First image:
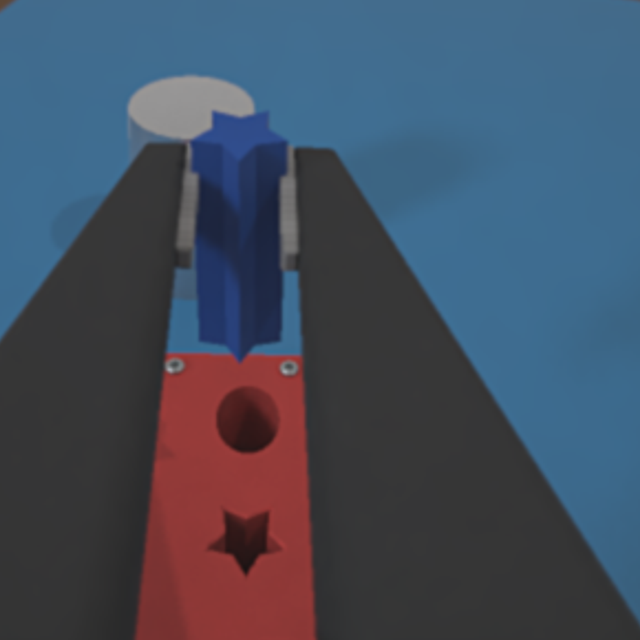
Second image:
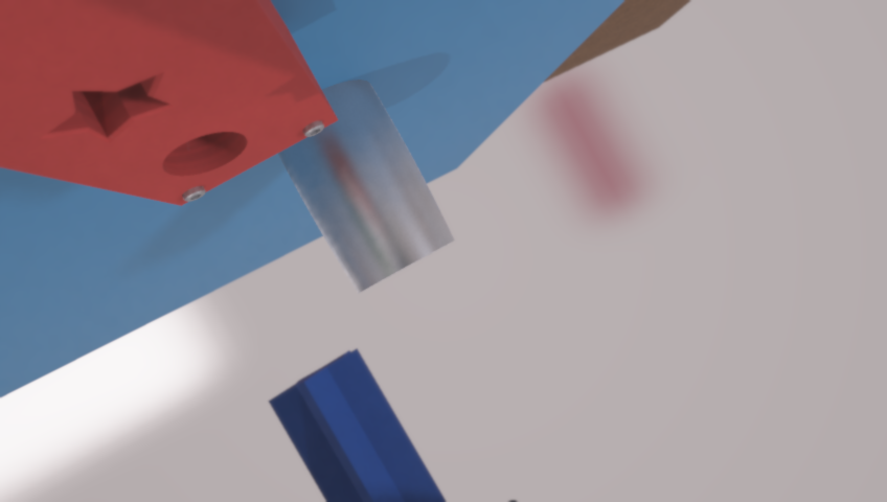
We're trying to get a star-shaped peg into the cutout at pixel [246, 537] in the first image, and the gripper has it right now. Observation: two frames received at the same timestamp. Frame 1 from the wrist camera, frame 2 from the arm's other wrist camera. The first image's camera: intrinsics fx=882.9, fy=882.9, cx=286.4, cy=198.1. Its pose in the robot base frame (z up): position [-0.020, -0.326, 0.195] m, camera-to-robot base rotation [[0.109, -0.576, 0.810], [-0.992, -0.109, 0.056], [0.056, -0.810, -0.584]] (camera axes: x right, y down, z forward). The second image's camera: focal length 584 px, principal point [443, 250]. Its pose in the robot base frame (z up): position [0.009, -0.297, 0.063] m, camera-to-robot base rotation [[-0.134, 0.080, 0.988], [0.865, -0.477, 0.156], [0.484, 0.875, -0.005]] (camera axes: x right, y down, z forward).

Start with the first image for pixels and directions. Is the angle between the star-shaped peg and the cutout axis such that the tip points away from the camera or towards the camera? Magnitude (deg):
1° away
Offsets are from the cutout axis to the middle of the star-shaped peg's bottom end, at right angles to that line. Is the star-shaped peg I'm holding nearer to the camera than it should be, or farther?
It's farther than it should be.
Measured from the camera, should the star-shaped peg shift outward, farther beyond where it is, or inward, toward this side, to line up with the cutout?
Inward
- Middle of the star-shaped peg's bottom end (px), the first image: [240, 332]
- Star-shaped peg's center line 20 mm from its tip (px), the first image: [240, 256]
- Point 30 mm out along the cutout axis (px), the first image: [250, 447]
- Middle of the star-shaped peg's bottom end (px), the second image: [316, 371]
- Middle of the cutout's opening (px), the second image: [113, 111]
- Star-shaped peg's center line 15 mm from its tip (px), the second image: [362, 452]
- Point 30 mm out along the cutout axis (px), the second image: [220, 306]
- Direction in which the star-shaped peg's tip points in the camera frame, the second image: [-0.51, -0.86, 0.03]
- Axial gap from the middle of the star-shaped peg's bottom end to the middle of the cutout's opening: 45.1 mm
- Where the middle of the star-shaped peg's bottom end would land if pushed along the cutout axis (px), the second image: [182, 129]
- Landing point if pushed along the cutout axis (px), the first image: [235, 473]
